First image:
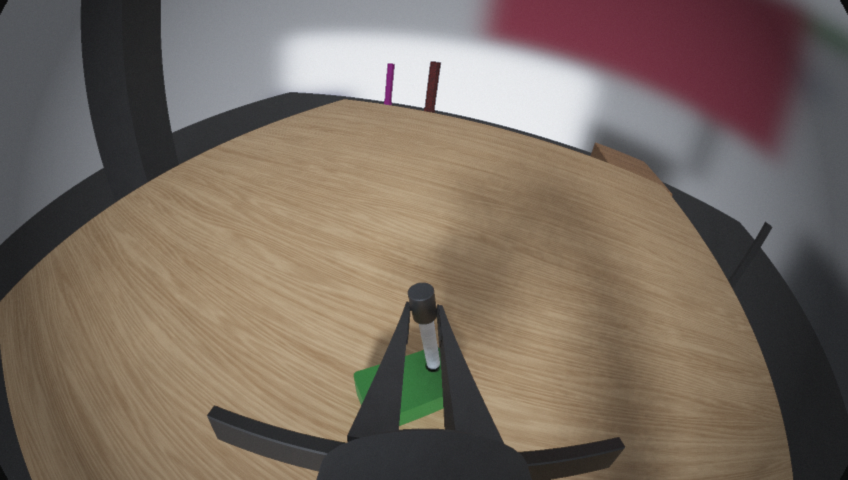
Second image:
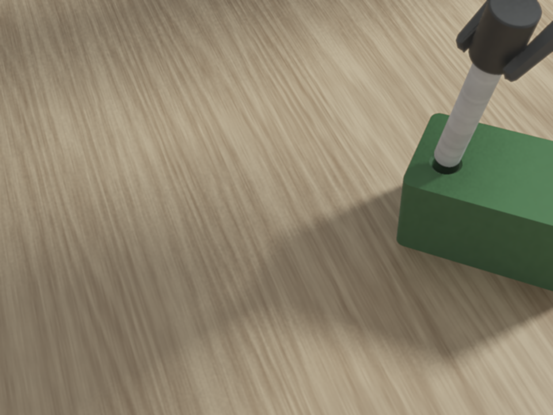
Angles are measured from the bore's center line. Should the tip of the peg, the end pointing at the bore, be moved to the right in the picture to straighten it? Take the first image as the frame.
No
